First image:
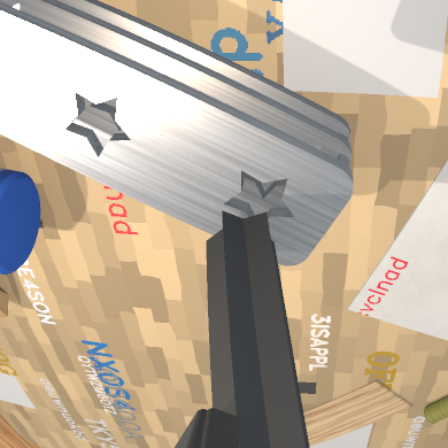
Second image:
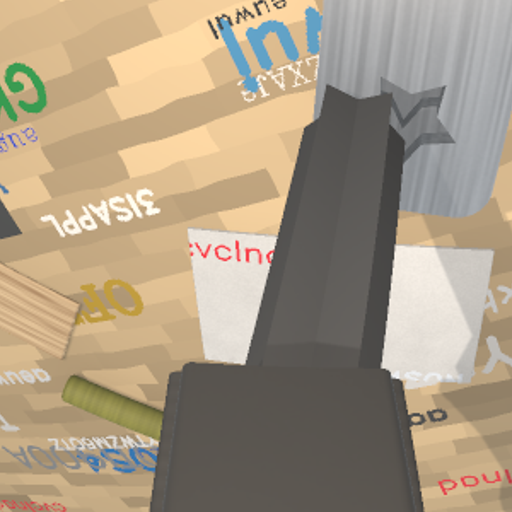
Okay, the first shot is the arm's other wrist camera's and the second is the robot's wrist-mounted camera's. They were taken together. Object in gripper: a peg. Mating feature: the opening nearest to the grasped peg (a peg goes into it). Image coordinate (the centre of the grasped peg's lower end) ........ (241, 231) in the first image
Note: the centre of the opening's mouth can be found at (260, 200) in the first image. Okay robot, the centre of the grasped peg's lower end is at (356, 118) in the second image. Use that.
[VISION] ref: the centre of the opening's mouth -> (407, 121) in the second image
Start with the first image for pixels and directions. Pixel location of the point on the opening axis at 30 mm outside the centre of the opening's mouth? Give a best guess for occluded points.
(243, 275)
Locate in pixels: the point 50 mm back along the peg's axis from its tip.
(258, 391)
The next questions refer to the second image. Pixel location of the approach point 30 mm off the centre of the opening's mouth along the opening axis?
(401, 209)
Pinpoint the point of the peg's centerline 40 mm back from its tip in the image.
(326, 293)
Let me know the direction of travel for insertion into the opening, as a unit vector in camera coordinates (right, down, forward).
[0.19, -0.40, 0.89]
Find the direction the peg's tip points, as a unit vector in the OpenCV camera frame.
[0.19, -0.61, 0.77]
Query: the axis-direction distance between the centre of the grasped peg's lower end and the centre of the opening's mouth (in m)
0.0034 m
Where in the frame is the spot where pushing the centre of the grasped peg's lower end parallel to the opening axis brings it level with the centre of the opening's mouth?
(358, 110)
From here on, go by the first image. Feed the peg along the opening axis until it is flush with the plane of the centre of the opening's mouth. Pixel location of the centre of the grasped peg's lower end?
(243, 223)
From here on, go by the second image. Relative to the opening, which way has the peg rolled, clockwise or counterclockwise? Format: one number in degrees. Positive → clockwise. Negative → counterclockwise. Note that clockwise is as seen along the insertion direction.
0
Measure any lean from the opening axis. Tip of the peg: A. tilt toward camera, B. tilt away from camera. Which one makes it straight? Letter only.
B
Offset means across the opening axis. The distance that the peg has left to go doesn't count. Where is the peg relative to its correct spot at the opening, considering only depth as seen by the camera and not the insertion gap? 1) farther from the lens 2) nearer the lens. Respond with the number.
2
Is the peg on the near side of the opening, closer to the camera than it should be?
Yes
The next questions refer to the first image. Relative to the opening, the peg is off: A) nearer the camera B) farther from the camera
B
